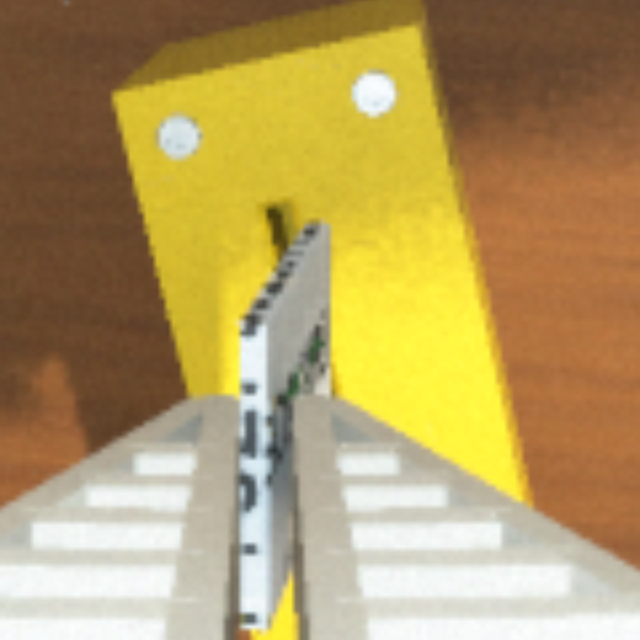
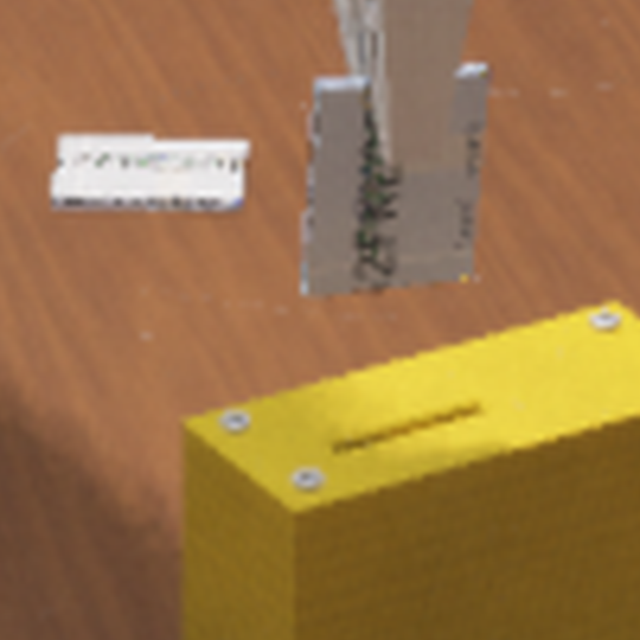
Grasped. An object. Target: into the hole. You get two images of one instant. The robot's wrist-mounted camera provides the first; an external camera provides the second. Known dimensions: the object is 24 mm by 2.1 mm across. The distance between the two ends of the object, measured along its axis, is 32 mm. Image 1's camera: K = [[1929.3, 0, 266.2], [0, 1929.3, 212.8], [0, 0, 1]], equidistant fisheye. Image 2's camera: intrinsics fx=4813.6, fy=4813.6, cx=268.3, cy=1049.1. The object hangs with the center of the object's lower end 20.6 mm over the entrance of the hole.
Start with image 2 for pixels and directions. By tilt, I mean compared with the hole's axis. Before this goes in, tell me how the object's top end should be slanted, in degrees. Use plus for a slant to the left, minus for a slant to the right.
+3°

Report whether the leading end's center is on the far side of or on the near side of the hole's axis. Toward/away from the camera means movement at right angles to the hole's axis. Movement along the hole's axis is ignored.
Far side

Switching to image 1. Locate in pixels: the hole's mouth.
(305, 324)

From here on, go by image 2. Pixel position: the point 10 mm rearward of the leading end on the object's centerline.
(391, 221)

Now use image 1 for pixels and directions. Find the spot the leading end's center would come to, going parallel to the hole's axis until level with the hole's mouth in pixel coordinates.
(330, 295)

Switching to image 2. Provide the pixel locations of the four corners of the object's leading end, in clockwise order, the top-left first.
(300, 291), (466, 272), (471, 279), (305, 299)

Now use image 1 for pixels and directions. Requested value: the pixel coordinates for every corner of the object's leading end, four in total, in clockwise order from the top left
(307, 221), (331, 222), (329, 481), (306, 480)

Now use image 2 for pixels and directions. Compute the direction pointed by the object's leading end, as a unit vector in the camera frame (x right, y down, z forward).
[-0.05, 0.77, 0.64]

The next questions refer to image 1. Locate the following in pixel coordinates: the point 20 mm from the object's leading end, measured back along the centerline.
(280, 428)

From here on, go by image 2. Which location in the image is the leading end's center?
(386, 285)

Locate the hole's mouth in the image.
(409, 425)

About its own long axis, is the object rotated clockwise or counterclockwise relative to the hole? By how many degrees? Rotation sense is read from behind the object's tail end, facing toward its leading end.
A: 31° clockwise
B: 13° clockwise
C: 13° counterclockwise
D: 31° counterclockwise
B

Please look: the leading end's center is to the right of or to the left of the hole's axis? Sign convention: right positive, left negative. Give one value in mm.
-3.7

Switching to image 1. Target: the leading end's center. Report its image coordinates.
(318, 354)

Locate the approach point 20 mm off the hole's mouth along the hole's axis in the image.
(291, 384)

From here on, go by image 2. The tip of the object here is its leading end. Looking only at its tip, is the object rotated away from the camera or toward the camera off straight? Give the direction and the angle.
Away from the camera, 5°

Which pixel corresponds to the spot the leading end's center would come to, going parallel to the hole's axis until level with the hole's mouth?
(383, 420)
